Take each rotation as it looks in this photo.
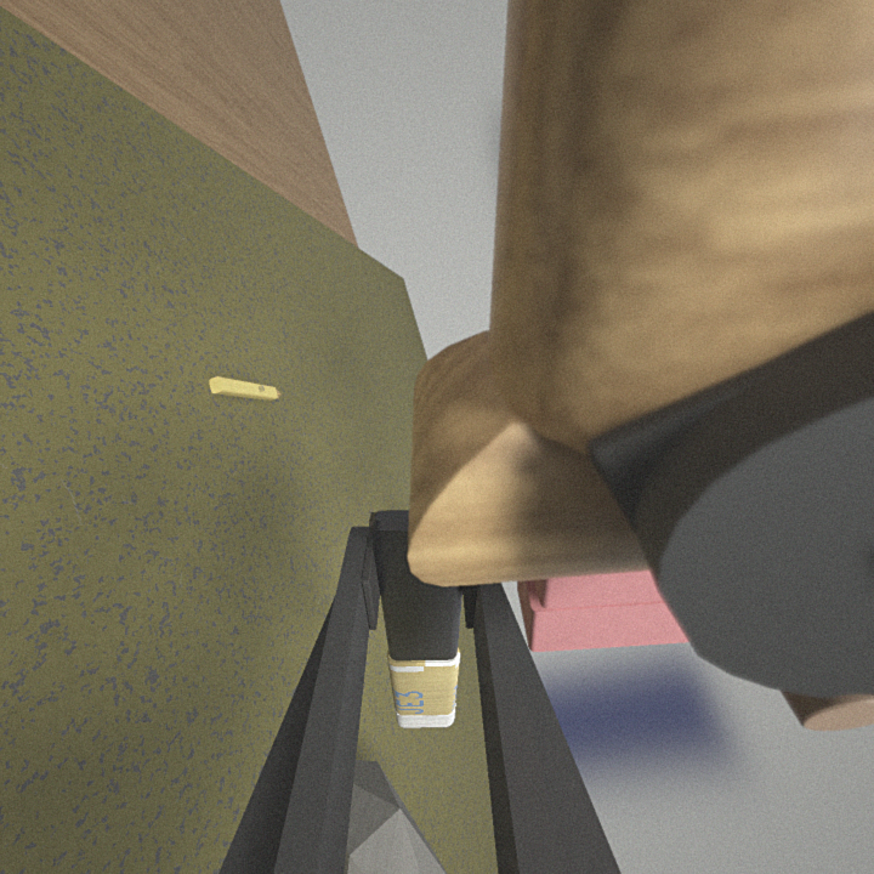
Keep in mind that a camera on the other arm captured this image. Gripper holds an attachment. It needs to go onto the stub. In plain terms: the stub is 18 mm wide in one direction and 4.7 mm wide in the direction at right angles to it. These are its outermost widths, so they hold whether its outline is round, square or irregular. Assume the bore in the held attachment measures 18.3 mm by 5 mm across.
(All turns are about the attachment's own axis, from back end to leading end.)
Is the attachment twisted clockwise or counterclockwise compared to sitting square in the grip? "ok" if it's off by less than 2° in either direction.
Counterclockwise
